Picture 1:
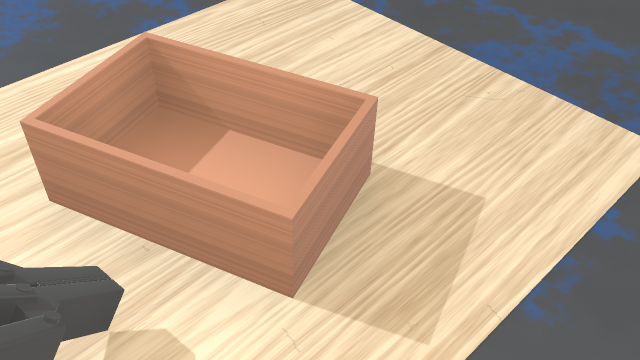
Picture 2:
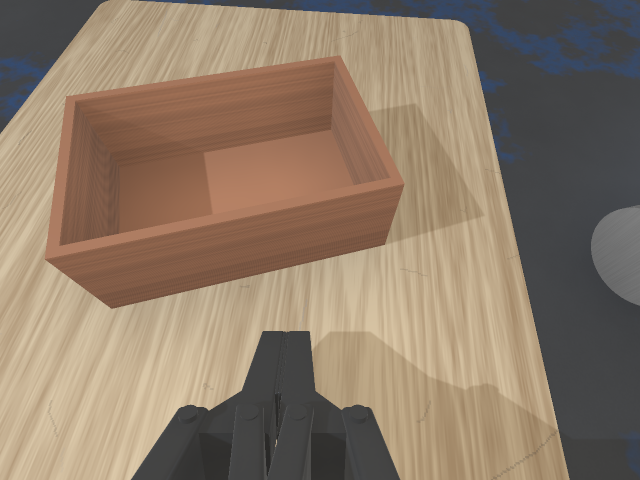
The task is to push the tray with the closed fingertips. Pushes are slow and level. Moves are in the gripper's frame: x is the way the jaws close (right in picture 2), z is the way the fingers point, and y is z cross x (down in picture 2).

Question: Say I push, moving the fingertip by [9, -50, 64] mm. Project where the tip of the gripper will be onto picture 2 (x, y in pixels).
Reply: [313, 176]

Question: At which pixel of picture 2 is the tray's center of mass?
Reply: [235, 182]

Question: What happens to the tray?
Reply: It slides, and turns counterclockwise by about 30° (seen from above).

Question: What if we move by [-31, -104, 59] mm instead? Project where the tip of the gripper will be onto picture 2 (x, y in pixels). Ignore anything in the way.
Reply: [215, 45]

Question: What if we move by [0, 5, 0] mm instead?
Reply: [286, 362]
